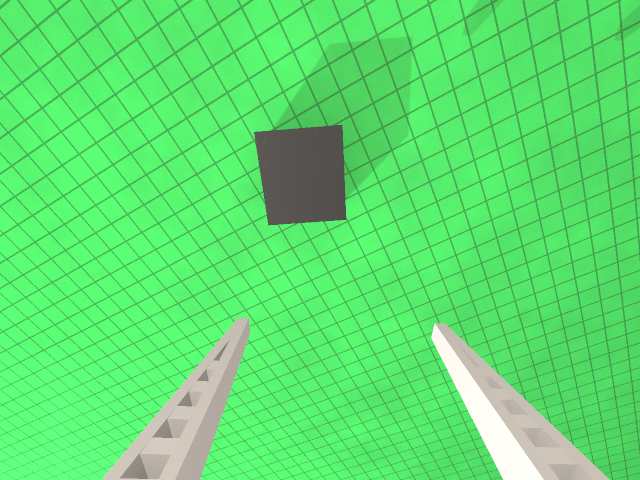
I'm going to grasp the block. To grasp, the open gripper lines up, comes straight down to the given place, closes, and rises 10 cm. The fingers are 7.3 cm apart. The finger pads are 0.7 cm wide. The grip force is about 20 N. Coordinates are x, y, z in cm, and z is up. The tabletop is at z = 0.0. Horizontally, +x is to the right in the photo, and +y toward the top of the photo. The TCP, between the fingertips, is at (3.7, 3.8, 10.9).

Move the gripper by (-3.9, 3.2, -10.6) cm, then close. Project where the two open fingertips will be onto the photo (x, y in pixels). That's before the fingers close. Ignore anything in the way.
(229, 194) and (328, 197)

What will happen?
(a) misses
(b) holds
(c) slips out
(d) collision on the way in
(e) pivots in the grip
d
